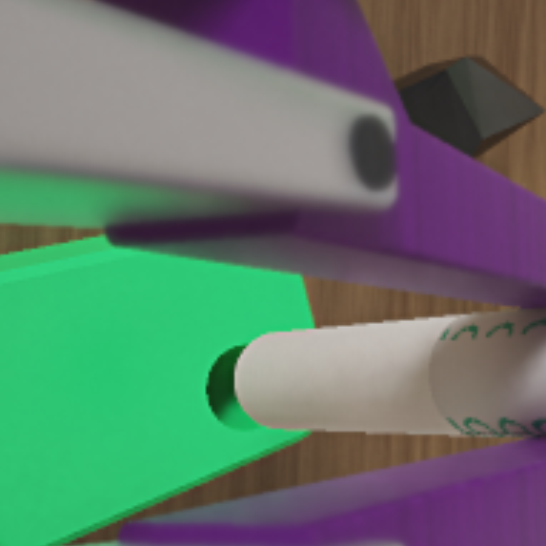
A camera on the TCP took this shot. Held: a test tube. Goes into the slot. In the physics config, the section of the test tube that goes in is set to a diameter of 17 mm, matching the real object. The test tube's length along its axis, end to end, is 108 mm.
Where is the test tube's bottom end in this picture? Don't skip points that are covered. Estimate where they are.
(278, 380)

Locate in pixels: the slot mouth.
(246, 388)

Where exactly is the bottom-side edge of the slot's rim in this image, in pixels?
(243, 431)

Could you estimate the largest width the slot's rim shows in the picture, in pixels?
86

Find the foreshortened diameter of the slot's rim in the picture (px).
77

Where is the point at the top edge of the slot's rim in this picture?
(249, 345)

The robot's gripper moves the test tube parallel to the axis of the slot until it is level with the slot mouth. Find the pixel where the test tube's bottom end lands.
(178, 374)

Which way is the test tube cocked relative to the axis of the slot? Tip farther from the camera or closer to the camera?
Farther

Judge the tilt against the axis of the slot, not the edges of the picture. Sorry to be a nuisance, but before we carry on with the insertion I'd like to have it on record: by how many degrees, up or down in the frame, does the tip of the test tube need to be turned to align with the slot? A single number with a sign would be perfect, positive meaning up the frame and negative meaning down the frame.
+3°

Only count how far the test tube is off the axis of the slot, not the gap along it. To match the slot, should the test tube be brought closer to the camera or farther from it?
Farther
